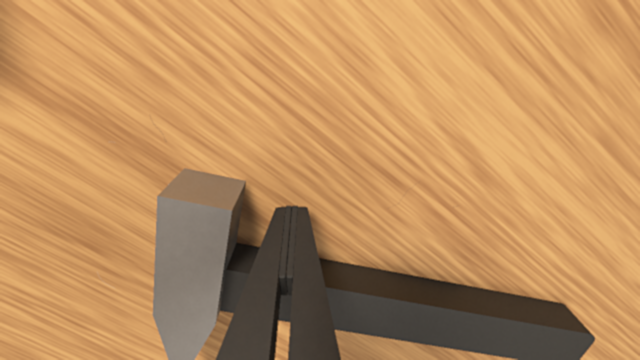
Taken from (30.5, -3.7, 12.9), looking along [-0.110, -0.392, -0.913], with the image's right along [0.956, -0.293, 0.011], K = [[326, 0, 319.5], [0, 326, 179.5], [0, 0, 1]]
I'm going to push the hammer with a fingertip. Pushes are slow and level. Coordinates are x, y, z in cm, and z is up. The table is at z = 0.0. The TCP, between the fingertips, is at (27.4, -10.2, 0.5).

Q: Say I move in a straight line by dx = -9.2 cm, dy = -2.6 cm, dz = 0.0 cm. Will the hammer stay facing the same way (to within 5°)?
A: No
